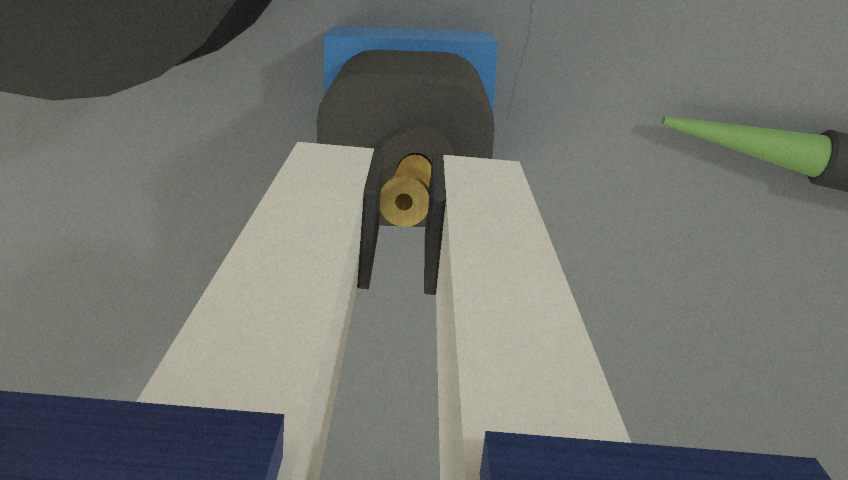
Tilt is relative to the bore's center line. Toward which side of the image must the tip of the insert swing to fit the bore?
Left
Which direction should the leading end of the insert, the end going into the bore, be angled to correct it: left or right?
left
